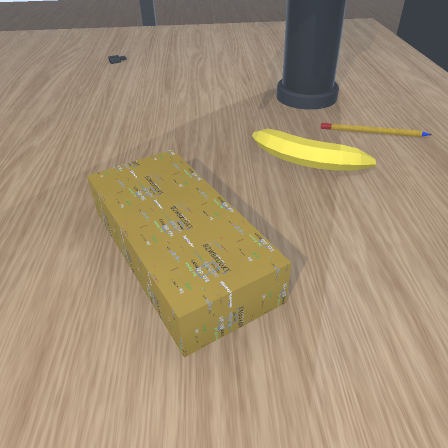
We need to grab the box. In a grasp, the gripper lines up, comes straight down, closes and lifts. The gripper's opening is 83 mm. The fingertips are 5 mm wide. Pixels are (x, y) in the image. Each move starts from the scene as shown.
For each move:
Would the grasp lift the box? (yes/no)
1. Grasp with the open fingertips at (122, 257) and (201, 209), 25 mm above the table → no
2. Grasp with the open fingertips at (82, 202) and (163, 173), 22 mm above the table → no
